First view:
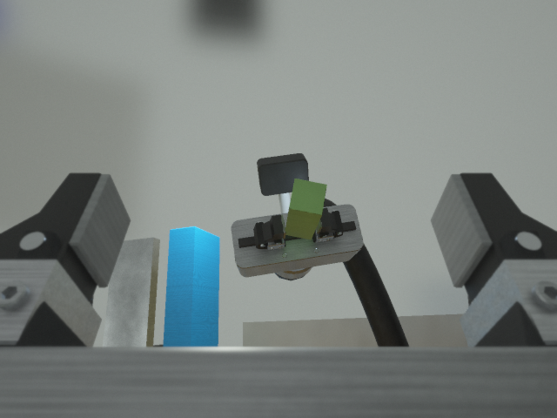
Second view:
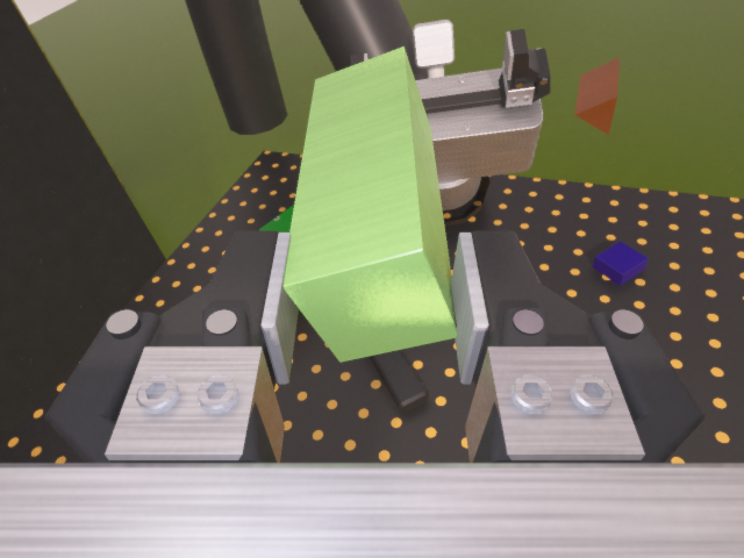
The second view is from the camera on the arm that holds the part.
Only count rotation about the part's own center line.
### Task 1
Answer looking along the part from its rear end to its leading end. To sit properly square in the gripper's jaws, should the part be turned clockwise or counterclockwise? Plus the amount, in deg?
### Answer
21° clockwise
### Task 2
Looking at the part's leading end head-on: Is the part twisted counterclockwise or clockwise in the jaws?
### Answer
clockwise
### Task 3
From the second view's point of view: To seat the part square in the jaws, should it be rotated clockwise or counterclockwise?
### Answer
clockwise
